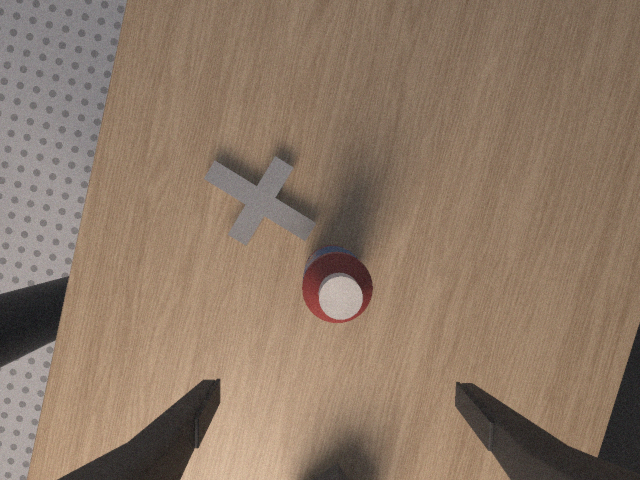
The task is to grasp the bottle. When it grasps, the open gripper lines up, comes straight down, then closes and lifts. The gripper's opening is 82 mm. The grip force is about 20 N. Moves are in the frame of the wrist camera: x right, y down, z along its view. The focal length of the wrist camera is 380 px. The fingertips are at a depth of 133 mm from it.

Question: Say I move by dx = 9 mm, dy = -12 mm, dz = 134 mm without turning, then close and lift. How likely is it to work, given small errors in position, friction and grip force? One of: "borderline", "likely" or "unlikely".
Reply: borderline

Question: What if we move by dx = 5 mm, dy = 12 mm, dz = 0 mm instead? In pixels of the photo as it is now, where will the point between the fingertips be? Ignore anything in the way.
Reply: (353, 424)
